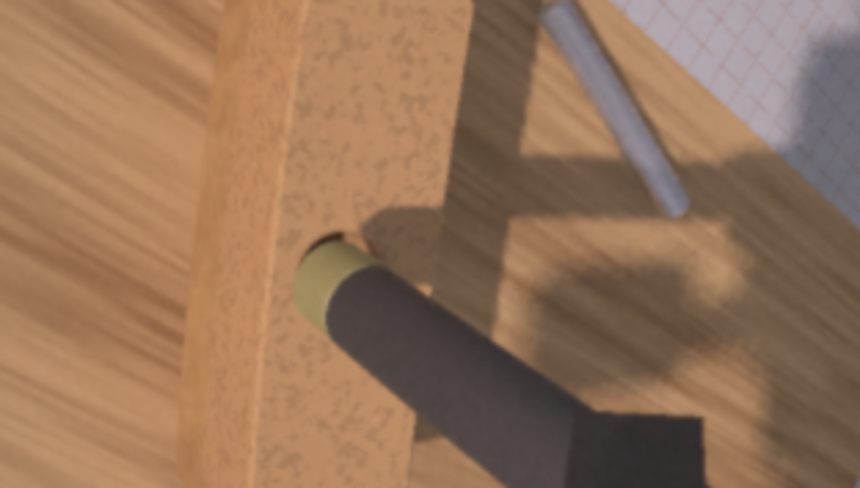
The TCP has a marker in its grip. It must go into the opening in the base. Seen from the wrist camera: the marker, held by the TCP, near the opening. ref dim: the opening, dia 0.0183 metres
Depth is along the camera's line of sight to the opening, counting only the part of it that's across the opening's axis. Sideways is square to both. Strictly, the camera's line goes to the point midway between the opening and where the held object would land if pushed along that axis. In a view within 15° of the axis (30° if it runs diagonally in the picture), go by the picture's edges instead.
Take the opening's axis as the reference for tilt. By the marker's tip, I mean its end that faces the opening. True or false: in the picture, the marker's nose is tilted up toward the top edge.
True
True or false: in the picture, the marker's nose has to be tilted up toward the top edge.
False
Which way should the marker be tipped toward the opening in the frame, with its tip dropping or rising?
dropping
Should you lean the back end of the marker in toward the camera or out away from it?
toward
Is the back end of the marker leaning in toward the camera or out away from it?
away
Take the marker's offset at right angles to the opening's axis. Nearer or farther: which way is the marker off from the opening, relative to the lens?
Nearer
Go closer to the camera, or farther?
Farther.
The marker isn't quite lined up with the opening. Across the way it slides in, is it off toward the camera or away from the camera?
toward
